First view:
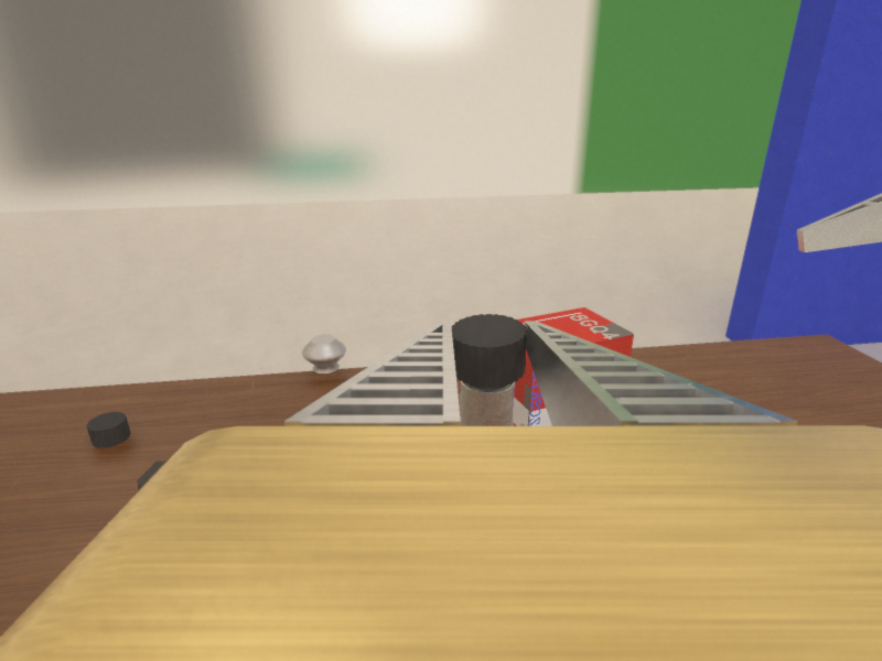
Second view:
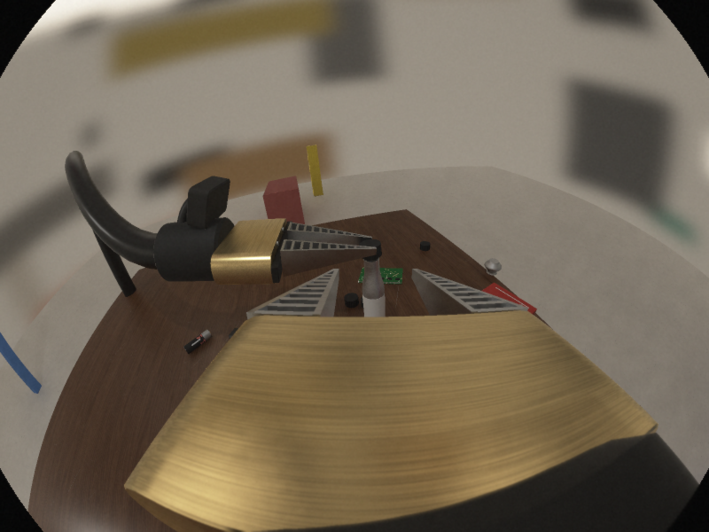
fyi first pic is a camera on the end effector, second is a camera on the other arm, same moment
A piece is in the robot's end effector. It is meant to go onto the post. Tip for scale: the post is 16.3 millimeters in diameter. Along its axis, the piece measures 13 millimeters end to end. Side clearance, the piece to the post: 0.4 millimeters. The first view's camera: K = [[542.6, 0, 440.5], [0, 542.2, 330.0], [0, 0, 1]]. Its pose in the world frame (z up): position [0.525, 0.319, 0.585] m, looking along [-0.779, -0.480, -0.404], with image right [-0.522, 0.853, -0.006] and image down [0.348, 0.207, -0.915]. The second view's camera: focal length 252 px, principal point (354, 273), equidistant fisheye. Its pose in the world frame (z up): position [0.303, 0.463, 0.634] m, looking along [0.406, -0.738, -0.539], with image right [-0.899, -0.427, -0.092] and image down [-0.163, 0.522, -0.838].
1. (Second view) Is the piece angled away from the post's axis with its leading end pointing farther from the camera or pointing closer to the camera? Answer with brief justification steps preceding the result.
If it were straight, the piece would be seen about 61° from end-on
It's seen about 63° from end-on
Its tail end leans 63 - 61 = 2° farther from the camera, so its leading end points closer to the camera
Answer: Closer
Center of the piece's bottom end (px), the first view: (488, 368)
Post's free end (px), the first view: (487, 379)
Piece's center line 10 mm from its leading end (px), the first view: (488, 338)
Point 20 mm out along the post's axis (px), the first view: (489, 318)
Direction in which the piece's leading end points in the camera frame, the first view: [0.04, 0.90, 0.44]
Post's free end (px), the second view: (371, 258)
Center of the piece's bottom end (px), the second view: (371, 255)
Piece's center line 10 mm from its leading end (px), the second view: (370, 246)
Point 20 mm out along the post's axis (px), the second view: (370, 240)
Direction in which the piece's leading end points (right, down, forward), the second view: [0.14, 0.85, 0.51]
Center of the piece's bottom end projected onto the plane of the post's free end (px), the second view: (371, 258)
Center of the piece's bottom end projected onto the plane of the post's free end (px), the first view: (487, 378)
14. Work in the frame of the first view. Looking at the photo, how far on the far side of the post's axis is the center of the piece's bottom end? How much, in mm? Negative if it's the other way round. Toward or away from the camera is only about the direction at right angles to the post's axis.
0.2
